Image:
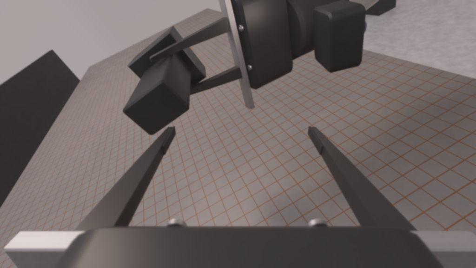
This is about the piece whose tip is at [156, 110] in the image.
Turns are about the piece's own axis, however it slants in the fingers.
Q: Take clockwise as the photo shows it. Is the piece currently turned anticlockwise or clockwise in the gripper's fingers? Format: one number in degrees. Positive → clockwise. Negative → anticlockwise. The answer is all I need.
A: -19.5
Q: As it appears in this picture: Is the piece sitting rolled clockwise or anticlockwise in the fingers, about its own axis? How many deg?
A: anticlockwise, 19.5°
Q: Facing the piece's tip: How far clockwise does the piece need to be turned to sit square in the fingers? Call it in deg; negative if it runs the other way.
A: 19.5
